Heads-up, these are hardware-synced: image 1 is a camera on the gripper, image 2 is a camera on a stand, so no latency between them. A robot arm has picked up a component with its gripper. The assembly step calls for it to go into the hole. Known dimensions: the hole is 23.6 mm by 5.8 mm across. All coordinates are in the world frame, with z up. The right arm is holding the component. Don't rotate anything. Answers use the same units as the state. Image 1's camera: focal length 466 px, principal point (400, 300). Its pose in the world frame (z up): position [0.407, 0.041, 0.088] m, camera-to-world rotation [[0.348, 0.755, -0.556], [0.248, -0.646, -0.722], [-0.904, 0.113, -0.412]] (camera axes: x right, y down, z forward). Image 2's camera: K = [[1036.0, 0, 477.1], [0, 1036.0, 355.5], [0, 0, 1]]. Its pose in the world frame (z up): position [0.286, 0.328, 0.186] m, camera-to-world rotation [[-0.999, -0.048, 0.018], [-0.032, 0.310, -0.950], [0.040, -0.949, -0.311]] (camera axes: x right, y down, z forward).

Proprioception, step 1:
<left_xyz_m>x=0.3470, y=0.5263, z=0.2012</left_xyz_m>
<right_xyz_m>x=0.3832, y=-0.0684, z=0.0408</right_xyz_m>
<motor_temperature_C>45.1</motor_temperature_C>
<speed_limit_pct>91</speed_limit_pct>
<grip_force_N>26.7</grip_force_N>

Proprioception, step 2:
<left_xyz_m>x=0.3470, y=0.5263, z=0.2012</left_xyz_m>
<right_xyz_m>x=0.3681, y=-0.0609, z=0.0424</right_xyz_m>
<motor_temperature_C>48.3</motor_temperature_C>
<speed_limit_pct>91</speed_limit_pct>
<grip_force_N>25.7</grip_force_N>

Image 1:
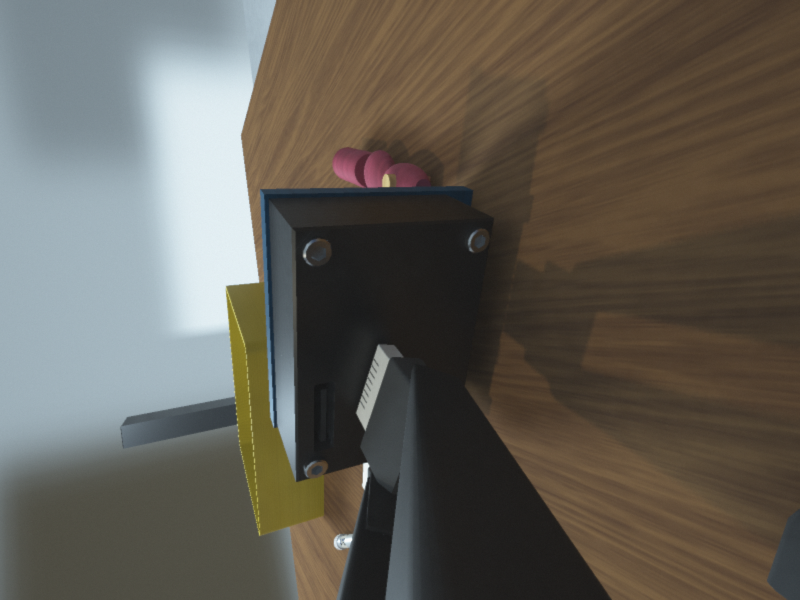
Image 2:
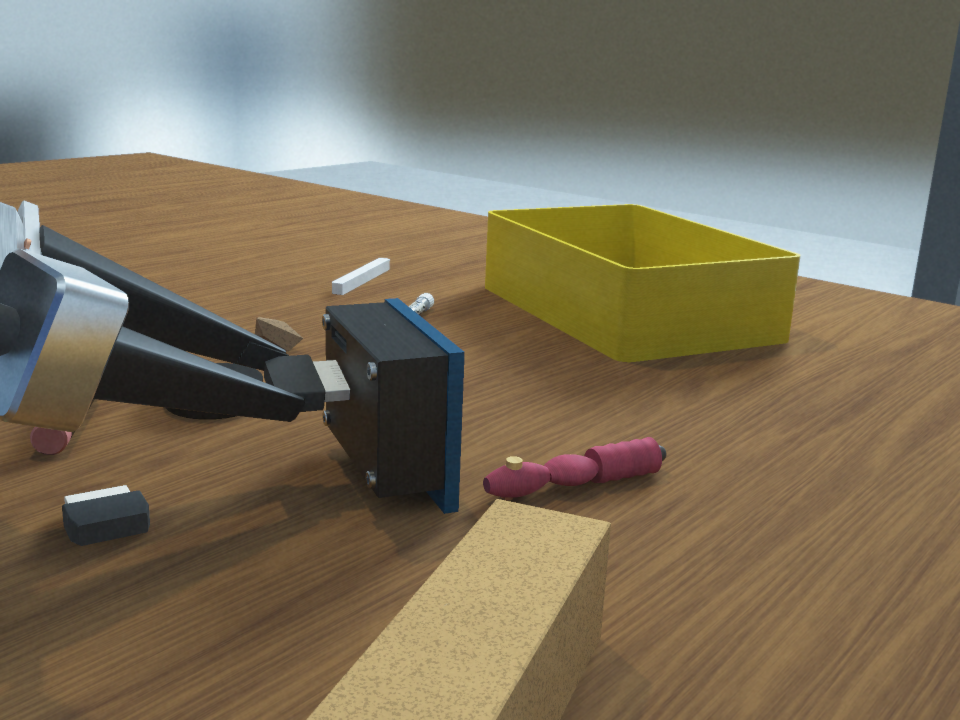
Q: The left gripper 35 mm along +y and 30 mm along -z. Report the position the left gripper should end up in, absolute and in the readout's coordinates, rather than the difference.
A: x=0.3470, y=0.5613, z=0.1712
